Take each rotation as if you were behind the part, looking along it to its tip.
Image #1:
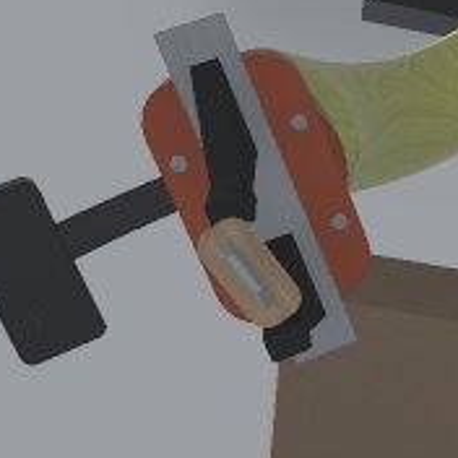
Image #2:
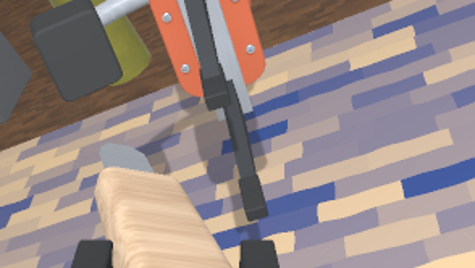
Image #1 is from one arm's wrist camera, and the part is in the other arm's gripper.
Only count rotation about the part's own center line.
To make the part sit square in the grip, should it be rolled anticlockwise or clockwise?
anticlockwise

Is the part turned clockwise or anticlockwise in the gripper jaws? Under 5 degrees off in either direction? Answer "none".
clockwise

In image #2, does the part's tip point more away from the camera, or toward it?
away
